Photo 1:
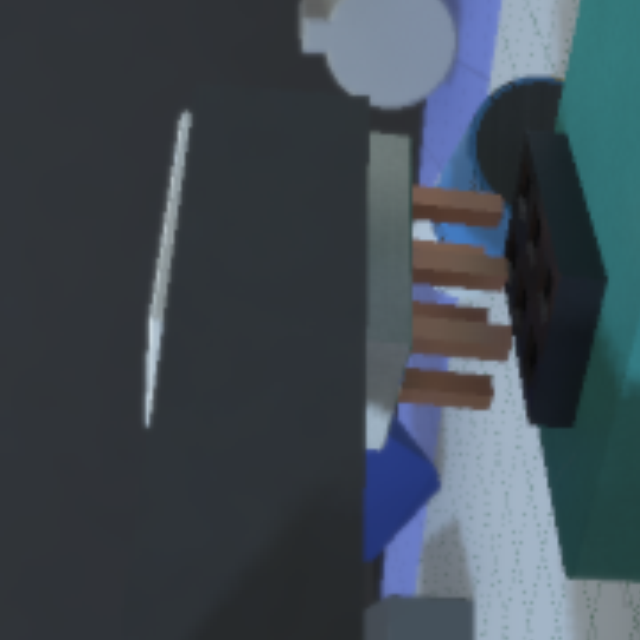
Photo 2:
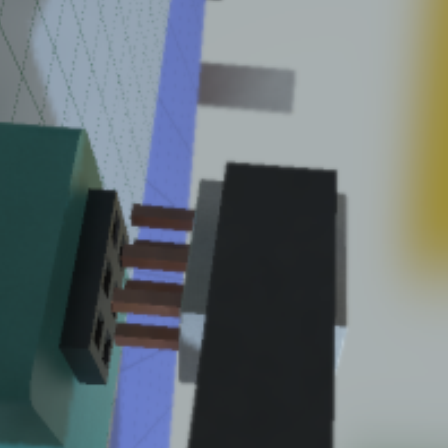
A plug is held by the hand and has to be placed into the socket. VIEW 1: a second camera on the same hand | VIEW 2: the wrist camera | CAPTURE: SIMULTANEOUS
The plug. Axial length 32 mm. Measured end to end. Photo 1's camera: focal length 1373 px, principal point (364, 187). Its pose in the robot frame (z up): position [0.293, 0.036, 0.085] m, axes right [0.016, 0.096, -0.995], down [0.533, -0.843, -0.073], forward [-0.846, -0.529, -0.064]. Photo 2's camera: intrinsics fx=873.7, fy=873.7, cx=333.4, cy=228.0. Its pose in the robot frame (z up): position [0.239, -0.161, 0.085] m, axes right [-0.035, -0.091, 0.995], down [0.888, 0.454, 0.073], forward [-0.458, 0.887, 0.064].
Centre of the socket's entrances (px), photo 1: (527, 270)
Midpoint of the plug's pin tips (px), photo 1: (495, 300)
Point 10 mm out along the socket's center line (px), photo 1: (421, 263)
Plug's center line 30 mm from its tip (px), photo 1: (182, 269)
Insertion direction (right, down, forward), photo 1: [1.00, 0.07, 0.06]
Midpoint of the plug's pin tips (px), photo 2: (124, 273)
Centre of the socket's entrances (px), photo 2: (111, 289)
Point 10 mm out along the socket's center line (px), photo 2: (178, 293)
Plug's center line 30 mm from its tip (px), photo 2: (327, 291)
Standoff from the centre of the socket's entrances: 2 mm
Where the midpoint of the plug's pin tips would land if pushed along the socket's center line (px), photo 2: (108, 272)
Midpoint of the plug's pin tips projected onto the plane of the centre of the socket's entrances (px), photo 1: (518, 302)
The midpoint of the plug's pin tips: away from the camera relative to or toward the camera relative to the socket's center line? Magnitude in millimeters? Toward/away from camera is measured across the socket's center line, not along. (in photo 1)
Away, 3 mm
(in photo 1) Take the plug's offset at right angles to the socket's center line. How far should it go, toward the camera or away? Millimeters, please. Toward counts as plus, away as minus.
+3 mm
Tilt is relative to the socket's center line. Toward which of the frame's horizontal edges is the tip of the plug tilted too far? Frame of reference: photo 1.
Toward the bottom edge
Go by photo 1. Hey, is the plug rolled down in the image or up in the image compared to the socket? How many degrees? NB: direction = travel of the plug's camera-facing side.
Down, 15°
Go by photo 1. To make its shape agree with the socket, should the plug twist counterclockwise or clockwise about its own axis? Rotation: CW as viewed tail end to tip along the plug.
Counterclockwise
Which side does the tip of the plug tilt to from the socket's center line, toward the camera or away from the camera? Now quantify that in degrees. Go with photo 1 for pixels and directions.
Away, 2°
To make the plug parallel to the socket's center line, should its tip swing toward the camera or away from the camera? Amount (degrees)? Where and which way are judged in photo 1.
Toward, 2°
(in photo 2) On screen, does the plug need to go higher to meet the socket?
No
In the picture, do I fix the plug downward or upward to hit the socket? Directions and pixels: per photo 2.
Fix it downward in the picture.
